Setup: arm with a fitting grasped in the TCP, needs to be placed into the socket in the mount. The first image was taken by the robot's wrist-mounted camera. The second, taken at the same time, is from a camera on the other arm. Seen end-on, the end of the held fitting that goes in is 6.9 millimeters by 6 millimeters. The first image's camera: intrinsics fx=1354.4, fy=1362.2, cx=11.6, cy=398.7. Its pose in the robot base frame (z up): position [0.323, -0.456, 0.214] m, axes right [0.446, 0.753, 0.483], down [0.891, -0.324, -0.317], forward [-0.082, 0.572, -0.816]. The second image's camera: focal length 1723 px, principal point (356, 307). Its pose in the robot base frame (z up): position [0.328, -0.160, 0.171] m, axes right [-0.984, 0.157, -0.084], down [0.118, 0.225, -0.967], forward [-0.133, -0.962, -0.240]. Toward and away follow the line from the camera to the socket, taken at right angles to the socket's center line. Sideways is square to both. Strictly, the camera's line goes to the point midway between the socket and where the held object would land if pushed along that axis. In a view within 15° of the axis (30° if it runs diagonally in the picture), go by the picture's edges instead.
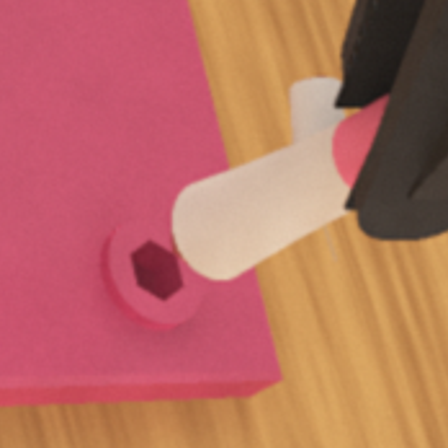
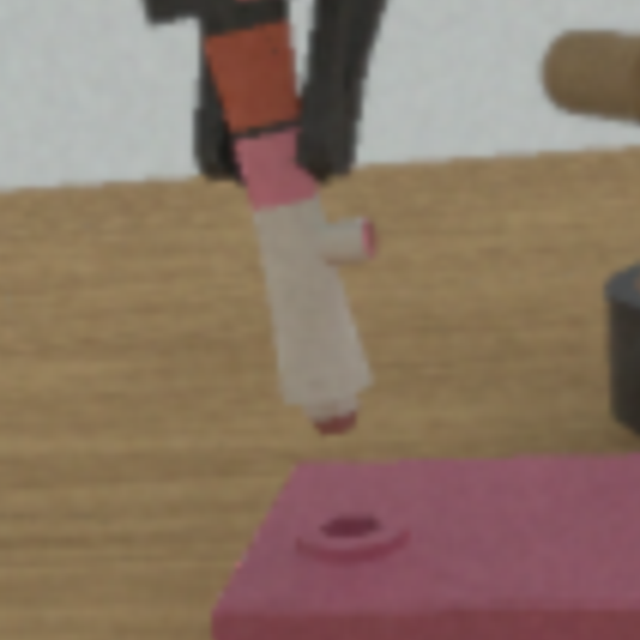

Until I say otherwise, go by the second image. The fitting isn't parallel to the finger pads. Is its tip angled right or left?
Right
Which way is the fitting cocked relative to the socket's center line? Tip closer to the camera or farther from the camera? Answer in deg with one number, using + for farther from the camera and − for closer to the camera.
-3
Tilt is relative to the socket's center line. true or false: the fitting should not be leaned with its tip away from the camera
false
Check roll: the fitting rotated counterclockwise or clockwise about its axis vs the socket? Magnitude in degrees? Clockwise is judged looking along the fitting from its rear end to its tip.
Clockwise, 7°
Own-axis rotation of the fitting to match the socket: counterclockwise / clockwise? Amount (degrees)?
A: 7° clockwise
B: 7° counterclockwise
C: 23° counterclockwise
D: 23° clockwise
B
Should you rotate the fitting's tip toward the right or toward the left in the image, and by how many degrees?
Toward the left, 7°
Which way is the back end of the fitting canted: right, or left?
It's canted left.
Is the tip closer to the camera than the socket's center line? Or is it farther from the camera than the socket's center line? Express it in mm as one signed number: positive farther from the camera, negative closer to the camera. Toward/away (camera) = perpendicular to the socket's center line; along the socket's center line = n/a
4.2
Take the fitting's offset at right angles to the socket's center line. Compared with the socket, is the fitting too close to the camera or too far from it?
Too far
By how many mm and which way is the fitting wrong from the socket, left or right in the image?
0.7 mm left
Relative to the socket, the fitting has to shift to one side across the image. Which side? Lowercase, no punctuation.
right
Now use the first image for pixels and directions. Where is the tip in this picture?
(186, 243)
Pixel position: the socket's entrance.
(157, 270)
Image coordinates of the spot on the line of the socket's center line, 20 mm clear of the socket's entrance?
(266, 194)
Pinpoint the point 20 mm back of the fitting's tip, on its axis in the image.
(308, 184)
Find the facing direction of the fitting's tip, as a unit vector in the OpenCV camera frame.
[-0.47, 0.18, 0.86]
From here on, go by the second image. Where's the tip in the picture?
(336, 430)
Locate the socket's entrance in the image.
(351, 526)
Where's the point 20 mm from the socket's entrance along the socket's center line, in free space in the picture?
(336, 362)
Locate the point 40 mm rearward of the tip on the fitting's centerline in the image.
(261, 96)
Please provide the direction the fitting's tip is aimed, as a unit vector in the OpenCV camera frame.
[0.21, 0.96, 0.18]
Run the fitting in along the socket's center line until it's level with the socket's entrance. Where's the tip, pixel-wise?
(344, 514)
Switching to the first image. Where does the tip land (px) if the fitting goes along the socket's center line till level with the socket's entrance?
(132, 281)
